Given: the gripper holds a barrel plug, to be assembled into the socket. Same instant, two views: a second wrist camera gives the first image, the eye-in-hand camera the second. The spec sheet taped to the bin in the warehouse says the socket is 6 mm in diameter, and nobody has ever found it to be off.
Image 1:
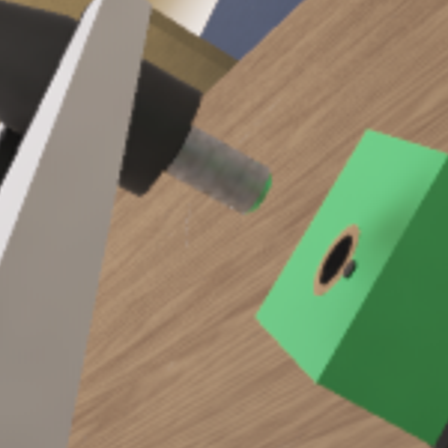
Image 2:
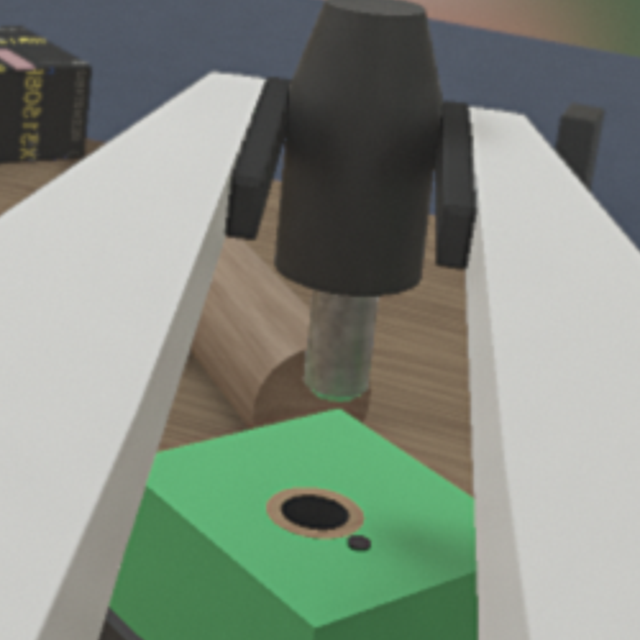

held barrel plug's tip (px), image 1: [262, 194]
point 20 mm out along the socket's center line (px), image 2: [345, 292]
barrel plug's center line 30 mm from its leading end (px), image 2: [371, 43]
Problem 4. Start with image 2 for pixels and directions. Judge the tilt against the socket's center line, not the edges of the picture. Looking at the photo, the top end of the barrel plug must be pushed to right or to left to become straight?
right
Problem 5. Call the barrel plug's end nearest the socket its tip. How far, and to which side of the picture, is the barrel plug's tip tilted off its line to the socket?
2° to the right
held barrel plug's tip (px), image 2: [335, 391]
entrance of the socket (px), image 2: [315, 512]
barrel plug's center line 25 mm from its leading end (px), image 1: [45, 74]
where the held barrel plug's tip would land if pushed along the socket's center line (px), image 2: [320, 498]
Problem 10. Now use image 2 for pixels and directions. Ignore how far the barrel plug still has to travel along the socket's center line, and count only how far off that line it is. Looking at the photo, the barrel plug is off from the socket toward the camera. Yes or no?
No
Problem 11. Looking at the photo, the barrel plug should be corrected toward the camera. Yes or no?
Yes
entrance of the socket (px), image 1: [336, 259]
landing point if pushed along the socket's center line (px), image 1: [341, 241]
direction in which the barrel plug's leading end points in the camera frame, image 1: [0.80, 0.52, 0.30]
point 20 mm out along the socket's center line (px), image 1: [173, 165]
